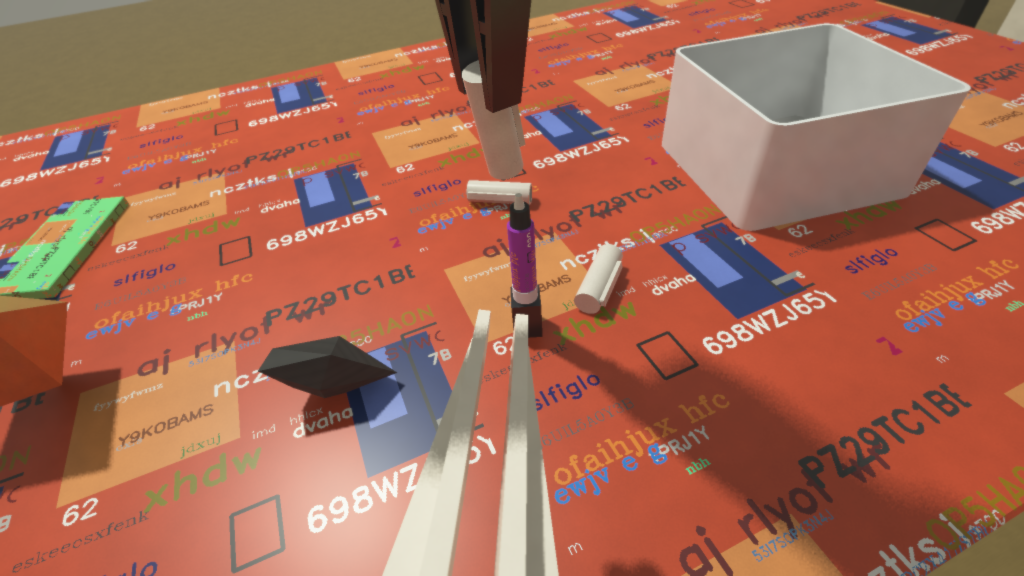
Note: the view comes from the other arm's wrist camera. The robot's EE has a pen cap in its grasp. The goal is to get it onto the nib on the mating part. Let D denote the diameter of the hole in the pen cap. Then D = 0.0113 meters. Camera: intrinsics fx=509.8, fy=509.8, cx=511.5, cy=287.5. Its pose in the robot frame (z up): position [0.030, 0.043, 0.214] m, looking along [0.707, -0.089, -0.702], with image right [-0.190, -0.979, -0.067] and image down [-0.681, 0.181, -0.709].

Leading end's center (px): [506, 167]
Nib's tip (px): [518, 195]
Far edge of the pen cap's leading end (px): [505, 156]
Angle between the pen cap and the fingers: 11.0 deg
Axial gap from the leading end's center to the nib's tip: 1.1 cm
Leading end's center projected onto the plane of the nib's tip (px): [507, 189]
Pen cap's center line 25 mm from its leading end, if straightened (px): [501, 111]
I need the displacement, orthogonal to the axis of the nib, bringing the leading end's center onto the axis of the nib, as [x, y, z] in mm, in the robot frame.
[-5.2, -3.7, 0.0]
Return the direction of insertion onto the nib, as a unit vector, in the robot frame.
[0.00, 0.00, -1.00]
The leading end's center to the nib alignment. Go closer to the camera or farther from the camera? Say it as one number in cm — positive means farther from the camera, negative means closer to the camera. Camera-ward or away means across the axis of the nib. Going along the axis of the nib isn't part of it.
-0.5
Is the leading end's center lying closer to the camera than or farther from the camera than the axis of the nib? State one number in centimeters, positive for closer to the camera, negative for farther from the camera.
-0.5
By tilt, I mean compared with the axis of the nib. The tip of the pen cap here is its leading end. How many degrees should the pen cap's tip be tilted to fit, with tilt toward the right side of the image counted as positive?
-6.9°
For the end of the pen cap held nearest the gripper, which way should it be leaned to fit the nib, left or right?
right
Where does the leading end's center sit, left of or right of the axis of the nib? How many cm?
Left, 0.4 cm
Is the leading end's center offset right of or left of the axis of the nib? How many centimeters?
Left, 0.4 cm
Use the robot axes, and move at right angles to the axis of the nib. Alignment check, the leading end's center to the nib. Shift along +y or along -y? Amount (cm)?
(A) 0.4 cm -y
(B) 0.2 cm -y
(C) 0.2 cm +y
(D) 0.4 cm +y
A
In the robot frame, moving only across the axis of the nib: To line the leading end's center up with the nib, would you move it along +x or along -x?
-x
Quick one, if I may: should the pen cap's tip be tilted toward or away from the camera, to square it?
Toward
